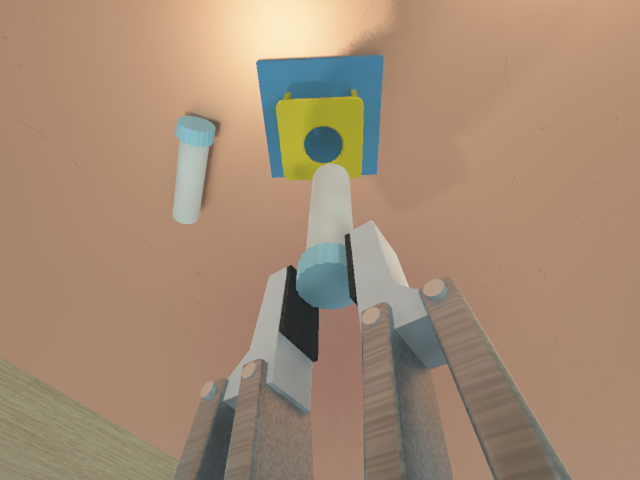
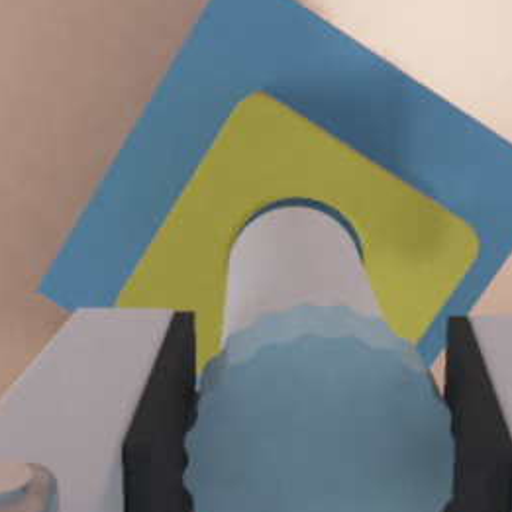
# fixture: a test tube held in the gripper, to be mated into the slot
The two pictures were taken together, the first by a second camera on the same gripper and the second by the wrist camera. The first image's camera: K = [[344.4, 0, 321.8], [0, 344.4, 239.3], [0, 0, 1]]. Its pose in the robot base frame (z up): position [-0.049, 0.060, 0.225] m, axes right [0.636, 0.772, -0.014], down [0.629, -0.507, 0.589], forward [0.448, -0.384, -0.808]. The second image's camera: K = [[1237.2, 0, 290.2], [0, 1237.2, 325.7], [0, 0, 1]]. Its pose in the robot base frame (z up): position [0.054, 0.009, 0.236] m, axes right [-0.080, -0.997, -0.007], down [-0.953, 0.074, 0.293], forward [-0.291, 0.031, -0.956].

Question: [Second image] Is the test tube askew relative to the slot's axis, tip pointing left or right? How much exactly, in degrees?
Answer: left, 2 deg
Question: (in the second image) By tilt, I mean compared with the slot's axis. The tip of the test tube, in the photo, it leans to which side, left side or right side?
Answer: left
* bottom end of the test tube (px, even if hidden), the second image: [294, 270]
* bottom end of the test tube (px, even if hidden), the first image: [331, 179]
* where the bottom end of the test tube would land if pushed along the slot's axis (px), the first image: [330, 155]
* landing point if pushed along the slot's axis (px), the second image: [295, 223]
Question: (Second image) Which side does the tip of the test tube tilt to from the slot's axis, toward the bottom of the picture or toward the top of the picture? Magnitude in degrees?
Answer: down, 2 deg
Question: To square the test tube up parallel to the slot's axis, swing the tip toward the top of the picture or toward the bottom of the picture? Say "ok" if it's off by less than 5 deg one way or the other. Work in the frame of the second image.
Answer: ok
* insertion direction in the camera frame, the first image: [0.01, -0.59, 0.81]
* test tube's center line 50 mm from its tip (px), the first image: [330, 243]
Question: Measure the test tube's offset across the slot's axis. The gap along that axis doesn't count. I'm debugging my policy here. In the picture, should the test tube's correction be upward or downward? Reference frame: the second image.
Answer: Downward
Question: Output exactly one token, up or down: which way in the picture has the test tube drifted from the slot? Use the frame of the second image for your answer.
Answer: up
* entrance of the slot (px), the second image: [297, 264]
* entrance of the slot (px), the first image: [323, 146]
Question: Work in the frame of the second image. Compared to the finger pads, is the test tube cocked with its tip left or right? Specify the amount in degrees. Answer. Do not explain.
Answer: left, 3 deg
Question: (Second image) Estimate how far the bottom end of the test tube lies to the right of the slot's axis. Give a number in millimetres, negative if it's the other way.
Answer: 0
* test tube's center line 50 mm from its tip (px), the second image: [309, 380]
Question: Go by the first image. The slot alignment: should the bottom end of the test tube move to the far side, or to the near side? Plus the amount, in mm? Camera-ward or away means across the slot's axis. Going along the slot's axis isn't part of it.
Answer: near side, 5 mm
